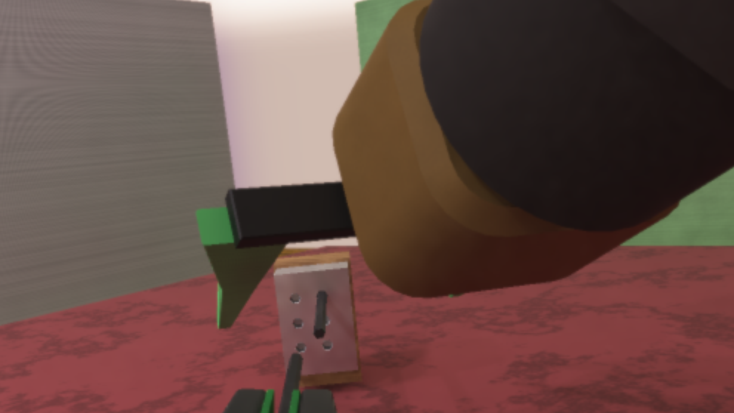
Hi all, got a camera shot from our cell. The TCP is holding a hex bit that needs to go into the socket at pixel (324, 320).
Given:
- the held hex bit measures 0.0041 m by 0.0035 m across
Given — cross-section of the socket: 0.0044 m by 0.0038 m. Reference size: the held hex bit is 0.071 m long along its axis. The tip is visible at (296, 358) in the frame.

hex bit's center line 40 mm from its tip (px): (288, 402)

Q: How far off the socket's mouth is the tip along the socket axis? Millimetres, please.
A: Hard to tell when looking along the axis: roughly 73 to 105 mm. A side view would settle it.
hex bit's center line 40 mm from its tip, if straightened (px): (288, 402)
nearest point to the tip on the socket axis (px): (321, 386)
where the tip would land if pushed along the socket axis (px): (306, 300)

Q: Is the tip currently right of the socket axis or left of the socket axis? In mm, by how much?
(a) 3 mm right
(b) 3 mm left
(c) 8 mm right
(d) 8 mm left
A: d

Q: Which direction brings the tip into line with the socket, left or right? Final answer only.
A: right

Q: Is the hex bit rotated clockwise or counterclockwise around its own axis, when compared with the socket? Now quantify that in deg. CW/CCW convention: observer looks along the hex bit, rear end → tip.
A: Unclear from this view: probably between 20.0° clockwise and 17.0° counterclockwise. A closer look or another angle would help.

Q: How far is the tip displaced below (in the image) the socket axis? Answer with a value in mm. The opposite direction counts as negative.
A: -9

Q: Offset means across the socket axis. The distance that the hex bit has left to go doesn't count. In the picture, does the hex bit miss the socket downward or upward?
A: It misses upward in the picture.
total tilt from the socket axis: 0.0°
